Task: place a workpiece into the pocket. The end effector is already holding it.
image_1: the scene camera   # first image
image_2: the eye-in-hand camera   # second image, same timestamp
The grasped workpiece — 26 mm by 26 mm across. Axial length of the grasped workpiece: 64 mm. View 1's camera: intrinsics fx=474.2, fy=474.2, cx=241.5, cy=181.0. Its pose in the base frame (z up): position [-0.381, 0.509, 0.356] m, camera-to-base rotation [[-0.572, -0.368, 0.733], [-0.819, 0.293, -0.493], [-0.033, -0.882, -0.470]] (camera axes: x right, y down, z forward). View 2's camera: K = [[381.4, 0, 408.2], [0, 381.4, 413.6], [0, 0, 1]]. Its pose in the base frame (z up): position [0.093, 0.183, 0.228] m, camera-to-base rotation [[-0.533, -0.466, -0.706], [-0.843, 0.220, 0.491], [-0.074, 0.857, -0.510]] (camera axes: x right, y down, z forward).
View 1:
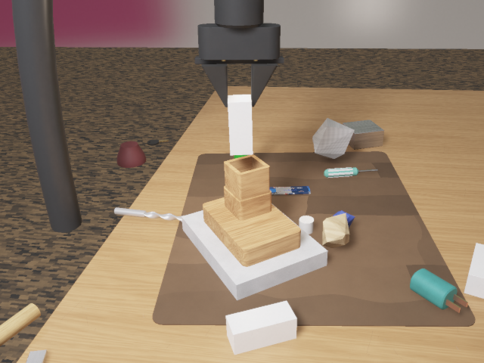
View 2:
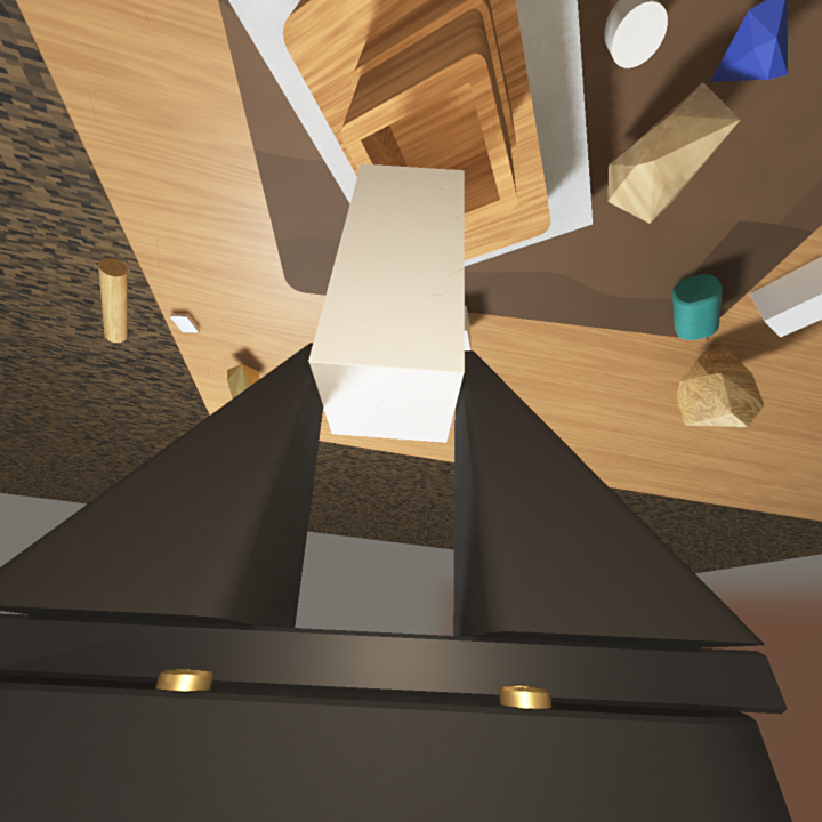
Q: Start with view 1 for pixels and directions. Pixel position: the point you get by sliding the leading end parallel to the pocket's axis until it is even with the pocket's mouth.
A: (241, 165)

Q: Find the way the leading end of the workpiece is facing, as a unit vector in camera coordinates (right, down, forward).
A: [0.03, 0.88, 0.47]

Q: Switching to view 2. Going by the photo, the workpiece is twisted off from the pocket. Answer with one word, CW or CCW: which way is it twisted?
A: CW

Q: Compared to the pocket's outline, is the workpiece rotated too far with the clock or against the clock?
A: with

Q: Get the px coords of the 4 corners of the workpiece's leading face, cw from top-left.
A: (360, 163), (463, 170), (451, 259), (367, 253)

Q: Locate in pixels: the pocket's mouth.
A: (433, 171)

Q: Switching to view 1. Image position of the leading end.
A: (241, 150)

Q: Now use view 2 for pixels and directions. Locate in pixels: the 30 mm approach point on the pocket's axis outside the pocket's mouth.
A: (429, 232)

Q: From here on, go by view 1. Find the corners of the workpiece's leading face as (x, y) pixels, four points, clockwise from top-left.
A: (230, 146), (251, 145), (252, 154), (230, 155)

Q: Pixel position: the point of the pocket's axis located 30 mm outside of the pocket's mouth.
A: (245, 141)

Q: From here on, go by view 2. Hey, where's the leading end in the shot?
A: (410, 216)

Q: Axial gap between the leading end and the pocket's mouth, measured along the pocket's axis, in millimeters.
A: 19.6 mm

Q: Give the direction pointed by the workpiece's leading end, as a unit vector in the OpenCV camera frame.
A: [0.07, -0.86, 0.51]

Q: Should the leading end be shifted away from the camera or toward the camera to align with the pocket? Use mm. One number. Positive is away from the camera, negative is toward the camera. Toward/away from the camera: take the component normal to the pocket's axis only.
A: -2.6

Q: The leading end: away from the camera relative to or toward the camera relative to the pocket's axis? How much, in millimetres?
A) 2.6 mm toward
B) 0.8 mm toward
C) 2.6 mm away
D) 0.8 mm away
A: C

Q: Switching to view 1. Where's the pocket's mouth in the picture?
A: (246, 164)

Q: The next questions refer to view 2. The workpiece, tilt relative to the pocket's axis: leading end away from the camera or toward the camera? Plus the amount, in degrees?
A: 0.0°

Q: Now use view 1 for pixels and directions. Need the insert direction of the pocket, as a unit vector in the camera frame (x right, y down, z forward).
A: [0.03, 0.88, 0.47]

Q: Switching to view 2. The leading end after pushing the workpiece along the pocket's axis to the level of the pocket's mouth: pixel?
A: (415, 178)

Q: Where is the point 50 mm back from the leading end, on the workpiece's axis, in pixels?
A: (394, 354)

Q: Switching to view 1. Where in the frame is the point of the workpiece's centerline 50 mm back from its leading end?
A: (239, 110)

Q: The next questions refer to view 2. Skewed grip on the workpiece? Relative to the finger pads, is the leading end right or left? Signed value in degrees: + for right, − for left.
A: 1.8
